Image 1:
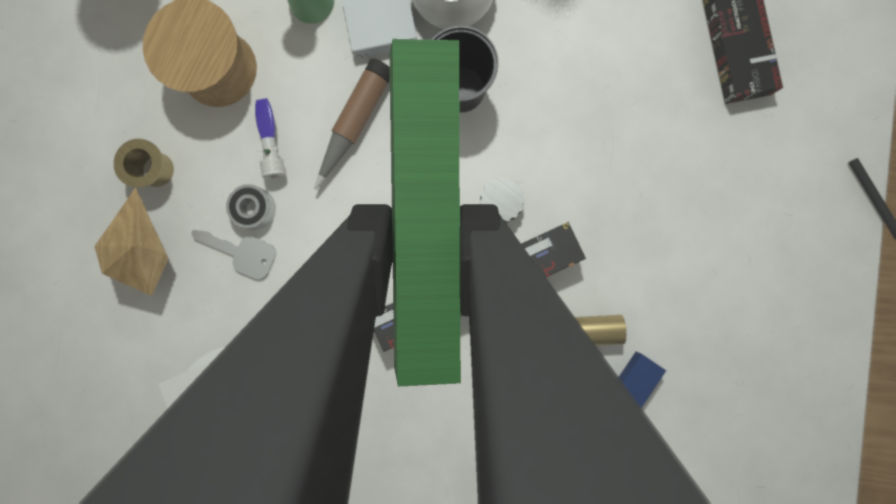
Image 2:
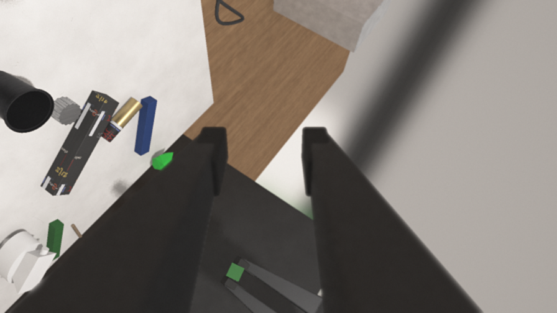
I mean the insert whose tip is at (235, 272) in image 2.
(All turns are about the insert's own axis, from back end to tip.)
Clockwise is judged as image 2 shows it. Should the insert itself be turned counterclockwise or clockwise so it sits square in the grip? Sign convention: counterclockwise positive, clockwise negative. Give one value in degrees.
-8
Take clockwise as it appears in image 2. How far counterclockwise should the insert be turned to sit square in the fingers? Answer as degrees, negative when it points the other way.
-8
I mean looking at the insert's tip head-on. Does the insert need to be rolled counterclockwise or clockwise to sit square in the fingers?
Clockwise
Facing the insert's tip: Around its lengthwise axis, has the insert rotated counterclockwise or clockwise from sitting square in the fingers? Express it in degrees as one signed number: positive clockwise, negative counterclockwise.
-8
